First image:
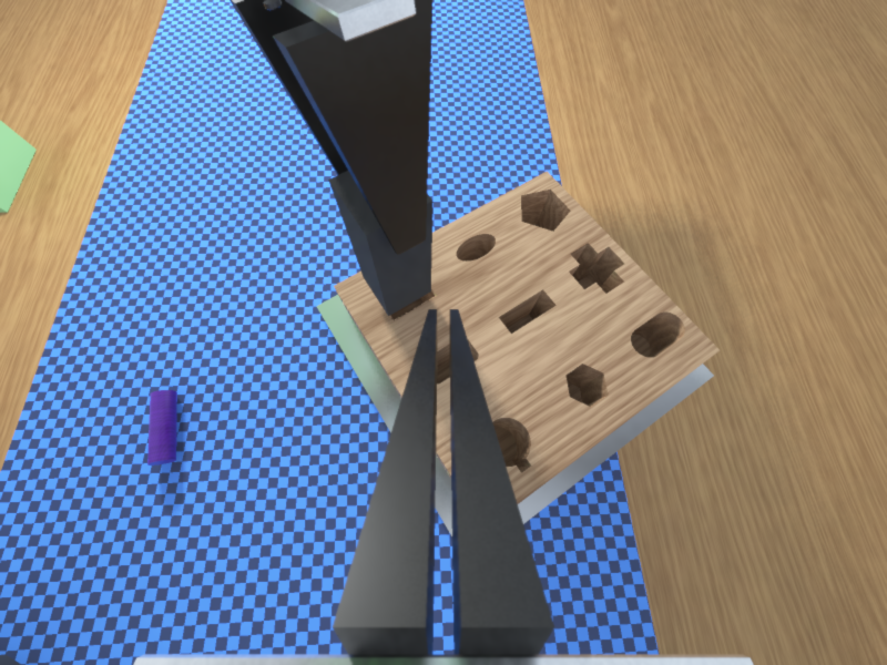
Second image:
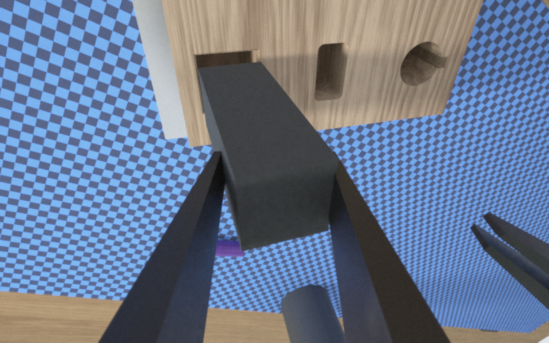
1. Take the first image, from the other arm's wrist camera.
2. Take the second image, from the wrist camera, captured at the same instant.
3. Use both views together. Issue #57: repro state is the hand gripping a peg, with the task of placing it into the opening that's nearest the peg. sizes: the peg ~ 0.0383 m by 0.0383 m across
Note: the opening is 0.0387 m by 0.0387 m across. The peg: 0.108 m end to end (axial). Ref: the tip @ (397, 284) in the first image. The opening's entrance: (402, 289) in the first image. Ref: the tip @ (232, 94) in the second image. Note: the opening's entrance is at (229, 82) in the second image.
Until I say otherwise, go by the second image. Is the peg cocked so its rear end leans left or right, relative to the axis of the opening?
Right

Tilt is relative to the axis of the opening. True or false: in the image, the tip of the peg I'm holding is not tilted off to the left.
False

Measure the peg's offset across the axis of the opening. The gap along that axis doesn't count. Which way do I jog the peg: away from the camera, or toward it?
toward

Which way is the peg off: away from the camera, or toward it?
away
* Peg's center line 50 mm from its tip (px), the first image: (391, 250)
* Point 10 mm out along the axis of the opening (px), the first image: (400, 283)
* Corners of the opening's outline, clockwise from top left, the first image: (369, 282), (409, 260), (435, 295), (393, 319)
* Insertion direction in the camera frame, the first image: [-0.01, 0.36, 0.93]
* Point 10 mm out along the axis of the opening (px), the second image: (231, 88)
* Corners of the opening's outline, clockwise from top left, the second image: (195, 55), (257, 50), (259, 106), (203, 112)
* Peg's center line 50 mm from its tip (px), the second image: (251, 133)
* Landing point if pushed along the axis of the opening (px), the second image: (230, 87)
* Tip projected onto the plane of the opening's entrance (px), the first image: (398, 291)
